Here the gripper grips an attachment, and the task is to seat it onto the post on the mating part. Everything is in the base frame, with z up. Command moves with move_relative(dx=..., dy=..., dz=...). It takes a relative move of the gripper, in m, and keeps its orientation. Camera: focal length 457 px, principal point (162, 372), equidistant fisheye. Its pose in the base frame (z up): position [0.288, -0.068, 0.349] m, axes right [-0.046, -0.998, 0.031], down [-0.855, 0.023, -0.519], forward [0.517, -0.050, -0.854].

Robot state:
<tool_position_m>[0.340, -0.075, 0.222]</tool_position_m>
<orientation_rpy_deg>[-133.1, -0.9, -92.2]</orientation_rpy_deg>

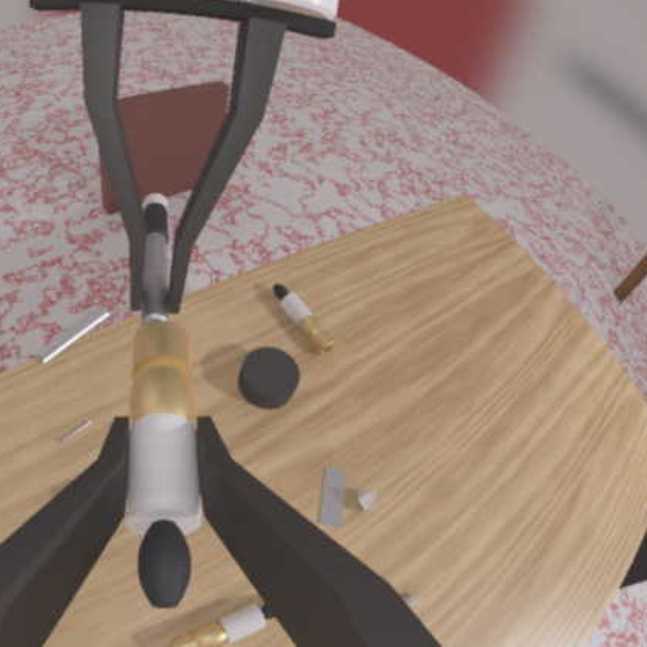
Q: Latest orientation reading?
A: [-133.1, -0.9, -92.2]
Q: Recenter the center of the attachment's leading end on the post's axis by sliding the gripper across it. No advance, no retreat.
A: move_relative(dx=-0.001, dy=0.002, dz=-0.005)
